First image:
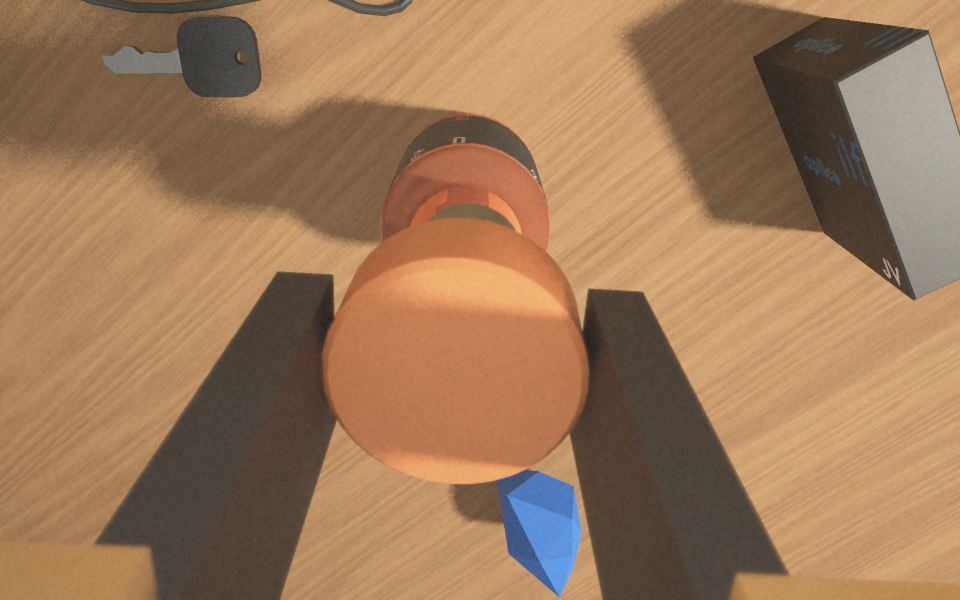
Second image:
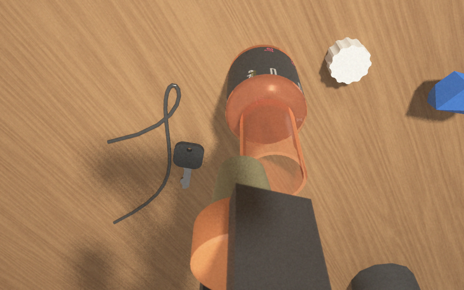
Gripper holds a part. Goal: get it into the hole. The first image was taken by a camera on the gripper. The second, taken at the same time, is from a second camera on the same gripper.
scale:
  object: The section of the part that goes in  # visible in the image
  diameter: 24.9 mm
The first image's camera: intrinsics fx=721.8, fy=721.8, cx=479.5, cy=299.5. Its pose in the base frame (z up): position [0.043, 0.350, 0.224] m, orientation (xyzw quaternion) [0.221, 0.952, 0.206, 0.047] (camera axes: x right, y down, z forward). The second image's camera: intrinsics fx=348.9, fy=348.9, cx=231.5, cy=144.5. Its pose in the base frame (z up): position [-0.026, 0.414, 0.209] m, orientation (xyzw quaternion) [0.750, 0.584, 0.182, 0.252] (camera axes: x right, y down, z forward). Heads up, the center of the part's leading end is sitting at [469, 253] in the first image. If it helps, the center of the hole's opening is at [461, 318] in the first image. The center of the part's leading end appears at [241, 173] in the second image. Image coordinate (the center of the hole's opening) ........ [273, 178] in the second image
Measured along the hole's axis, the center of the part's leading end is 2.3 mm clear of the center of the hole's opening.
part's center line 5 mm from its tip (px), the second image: [241, 182]
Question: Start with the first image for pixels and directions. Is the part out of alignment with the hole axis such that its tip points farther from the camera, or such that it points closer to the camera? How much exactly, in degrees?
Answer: 2 degrees closer
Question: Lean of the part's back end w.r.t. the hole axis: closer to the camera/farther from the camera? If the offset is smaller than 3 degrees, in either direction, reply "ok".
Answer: ok
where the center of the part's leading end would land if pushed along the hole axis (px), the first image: [469, 249]
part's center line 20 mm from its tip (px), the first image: [463, 302]
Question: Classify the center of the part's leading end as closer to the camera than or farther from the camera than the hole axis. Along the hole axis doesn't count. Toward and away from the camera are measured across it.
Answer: closer
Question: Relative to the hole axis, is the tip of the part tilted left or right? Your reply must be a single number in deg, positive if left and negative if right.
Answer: -2
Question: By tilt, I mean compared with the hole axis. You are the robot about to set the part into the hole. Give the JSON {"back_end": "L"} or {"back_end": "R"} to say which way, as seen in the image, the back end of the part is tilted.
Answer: {"back_end": "L"}
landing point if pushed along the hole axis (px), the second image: [241, 169]
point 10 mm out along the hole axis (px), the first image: [460, 342]
